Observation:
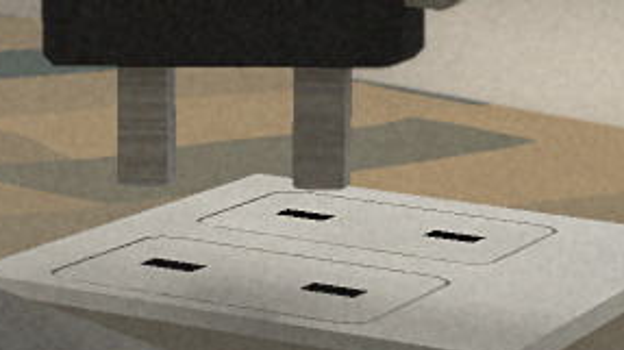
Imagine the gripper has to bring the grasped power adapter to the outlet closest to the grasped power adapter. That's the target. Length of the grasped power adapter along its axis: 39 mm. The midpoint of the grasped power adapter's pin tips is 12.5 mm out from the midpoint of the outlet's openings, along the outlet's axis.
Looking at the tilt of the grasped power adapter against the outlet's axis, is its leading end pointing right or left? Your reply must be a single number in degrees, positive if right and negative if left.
4.4
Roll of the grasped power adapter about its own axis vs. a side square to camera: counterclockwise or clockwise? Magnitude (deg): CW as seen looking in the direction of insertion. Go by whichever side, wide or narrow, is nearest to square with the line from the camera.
clockwise, 14.2 degrees
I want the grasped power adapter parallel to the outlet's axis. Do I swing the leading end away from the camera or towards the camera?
away
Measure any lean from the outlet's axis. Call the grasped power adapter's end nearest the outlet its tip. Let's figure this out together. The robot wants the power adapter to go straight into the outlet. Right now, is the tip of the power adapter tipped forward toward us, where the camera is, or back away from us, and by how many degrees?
Forward toward us, 3.5 degrees.
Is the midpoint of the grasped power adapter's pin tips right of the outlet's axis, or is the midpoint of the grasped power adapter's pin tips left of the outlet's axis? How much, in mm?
left, 3.2 mm
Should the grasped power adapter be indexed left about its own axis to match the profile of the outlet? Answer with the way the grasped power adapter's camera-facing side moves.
yes
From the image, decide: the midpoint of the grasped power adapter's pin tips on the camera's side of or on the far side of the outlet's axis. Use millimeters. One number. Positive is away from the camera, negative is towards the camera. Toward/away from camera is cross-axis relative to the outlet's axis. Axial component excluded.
-7.0
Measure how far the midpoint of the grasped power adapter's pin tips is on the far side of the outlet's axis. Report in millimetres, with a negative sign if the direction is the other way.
-7.0
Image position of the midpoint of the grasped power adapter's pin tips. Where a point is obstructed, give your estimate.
x=233, y=186
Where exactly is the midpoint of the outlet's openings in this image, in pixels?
x=252, y=277
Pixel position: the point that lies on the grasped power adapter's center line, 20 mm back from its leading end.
x=233, y=21
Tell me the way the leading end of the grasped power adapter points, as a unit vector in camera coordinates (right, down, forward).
[0.02, 0.97, 0.23]
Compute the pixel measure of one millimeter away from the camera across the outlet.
1.6
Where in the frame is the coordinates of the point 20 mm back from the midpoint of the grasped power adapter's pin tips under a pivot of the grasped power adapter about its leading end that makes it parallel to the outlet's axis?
x=246, y=22
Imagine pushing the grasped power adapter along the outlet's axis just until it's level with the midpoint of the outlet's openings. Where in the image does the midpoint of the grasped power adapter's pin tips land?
x=225, y=287
